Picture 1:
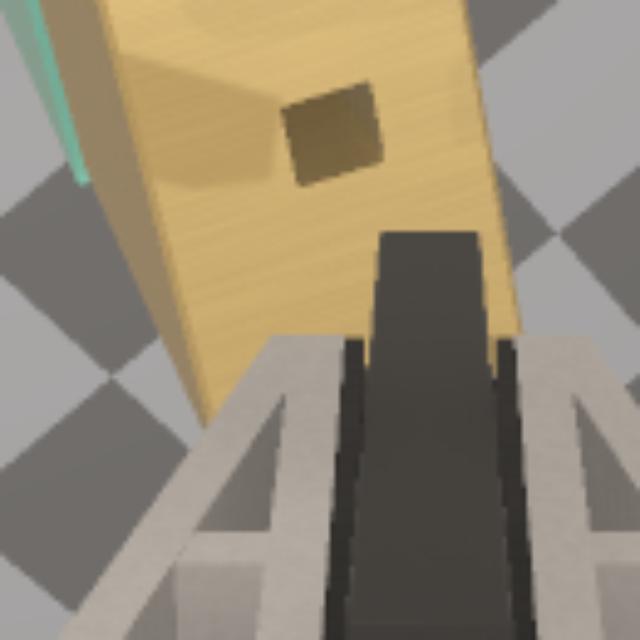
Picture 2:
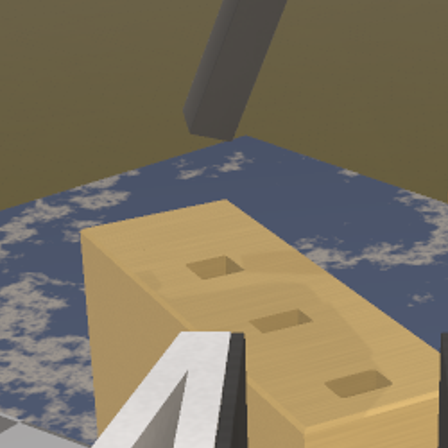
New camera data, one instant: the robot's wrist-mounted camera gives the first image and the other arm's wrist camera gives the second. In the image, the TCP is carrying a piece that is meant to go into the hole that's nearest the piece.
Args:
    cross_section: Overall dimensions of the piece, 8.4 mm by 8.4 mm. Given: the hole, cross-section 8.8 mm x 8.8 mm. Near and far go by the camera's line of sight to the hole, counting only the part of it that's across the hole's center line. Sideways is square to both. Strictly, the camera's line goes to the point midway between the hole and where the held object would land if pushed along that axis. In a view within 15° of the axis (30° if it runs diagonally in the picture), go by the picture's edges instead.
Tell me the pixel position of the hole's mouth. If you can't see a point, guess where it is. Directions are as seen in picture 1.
(333,134)

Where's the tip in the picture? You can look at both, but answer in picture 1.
(429,279)

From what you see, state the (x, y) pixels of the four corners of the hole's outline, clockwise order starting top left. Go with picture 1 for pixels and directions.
(279,107), (370,80), (386,161), (298,188)

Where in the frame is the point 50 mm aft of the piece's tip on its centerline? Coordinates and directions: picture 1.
(429,481)

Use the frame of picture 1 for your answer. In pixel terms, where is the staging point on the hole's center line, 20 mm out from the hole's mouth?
(399,233)

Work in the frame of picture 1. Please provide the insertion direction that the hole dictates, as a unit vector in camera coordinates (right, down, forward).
[-0.32, -0.46, 0.83]

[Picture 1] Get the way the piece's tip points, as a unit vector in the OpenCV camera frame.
[0.00, -0.24, 0.97]

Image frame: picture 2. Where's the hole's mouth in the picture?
(214,267)

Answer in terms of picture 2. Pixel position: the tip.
(206,126)

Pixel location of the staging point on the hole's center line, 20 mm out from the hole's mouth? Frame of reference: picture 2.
(209,168)

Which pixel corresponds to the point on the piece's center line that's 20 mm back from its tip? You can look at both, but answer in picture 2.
(242,32)

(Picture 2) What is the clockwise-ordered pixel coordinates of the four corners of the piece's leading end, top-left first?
(181,110), (223,118), (232,142), (189,134)

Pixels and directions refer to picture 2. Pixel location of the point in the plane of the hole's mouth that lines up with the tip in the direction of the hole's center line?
(214,267)

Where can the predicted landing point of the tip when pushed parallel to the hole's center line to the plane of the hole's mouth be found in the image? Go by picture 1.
(333,135)

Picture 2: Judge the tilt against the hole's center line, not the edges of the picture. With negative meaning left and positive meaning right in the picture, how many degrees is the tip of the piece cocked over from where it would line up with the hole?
-21°

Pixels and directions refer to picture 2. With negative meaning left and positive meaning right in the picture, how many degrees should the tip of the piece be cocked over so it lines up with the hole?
21°

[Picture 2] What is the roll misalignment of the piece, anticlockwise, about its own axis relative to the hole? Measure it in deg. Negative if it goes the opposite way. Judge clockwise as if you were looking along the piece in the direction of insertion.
-12

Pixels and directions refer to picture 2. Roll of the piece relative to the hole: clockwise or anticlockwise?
Clockwise

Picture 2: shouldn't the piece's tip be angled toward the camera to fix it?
yes

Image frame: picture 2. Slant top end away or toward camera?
away

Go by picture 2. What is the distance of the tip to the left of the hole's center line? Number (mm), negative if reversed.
0.0

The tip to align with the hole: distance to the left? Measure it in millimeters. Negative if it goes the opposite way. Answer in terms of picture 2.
0.0
